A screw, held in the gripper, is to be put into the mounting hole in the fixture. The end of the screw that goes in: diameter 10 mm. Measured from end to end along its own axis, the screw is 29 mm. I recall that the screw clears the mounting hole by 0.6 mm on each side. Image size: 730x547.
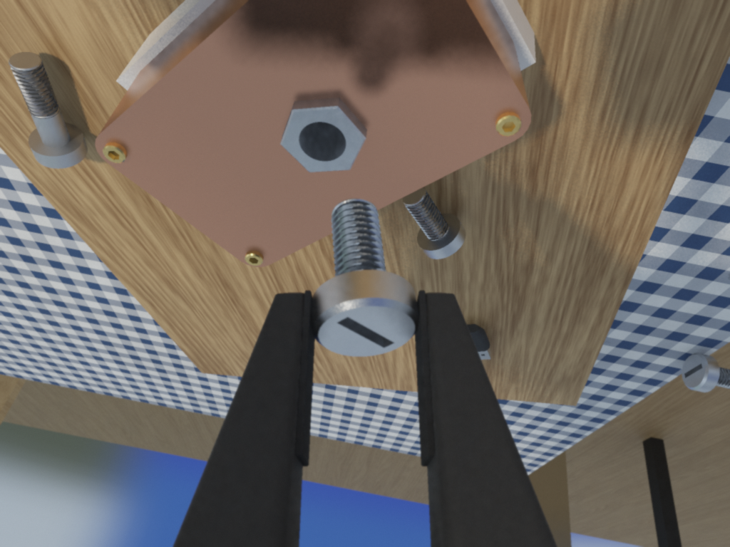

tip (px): [354, 213]
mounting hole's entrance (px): [322, 142]
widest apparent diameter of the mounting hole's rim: 48 px
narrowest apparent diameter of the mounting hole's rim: 38 px
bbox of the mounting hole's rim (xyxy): [298, 121, 346, 161]
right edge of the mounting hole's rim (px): [345, 146]
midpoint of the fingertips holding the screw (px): [365, 303]
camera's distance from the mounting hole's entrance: 12.8 cm
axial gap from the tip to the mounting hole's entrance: 0.023 m
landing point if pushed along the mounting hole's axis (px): [362, 145]
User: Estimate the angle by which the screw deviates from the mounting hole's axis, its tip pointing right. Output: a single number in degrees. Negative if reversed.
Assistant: -9
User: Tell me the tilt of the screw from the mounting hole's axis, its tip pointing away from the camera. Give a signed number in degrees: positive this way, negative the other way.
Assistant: -1
